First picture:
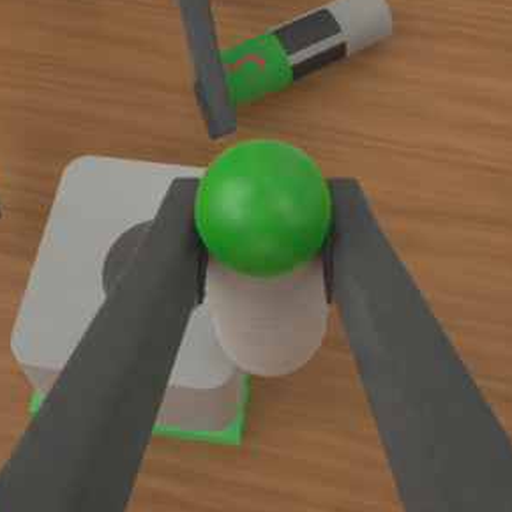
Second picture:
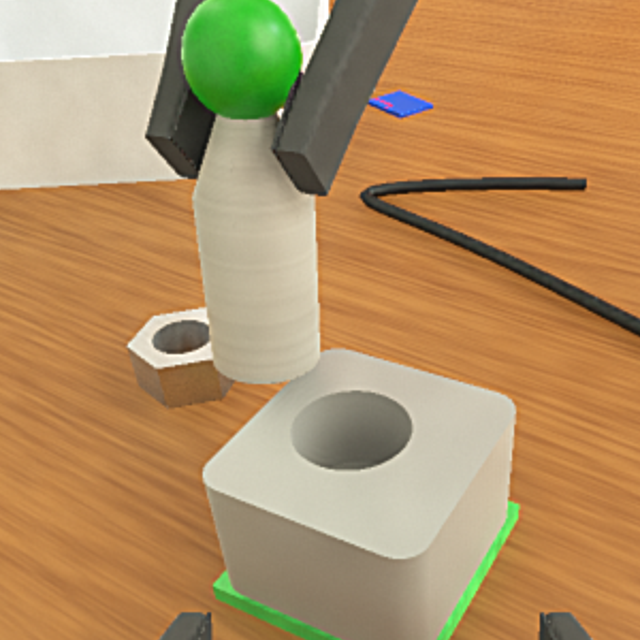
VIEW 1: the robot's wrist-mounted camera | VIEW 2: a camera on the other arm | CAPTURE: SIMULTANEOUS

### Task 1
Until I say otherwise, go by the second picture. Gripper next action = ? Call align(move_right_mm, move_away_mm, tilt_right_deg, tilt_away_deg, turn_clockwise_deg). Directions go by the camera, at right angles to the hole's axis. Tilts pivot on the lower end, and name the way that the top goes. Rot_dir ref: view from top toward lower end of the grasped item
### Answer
align(18.6, -27.3, -4, -4, 0)
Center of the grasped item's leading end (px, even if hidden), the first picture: (270, 318)
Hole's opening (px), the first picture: (158, 269)
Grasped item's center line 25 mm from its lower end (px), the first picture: (268, 286)
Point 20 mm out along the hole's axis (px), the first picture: (150, 235)
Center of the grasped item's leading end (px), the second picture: (266, 356)
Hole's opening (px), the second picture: (351, 428)
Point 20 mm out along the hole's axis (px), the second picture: (345, 360)
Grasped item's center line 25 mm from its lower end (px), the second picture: (259, 267)
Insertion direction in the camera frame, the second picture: [0.04, 0.75, 0.66]
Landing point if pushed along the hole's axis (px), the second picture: (269, 371)
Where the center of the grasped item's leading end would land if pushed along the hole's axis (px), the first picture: (270, 325)

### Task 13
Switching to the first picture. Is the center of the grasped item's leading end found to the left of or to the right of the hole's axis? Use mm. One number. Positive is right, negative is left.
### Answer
27.0

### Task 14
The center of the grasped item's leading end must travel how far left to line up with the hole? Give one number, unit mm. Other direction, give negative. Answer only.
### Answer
27.0

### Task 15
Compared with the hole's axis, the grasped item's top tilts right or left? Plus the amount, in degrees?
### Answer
Left, 2.1 degrees

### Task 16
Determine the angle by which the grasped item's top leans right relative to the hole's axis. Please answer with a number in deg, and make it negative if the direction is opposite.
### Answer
-2.1
